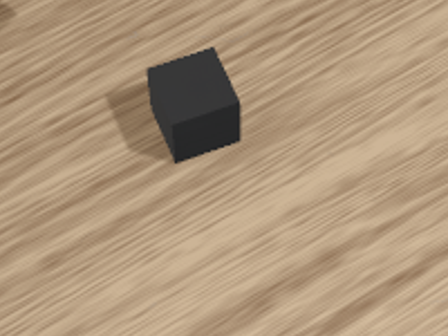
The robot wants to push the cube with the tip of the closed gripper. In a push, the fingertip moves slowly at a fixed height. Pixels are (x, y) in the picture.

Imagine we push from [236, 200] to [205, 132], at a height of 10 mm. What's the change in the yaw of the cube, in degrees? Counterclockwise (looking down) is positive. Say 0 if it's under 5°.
0
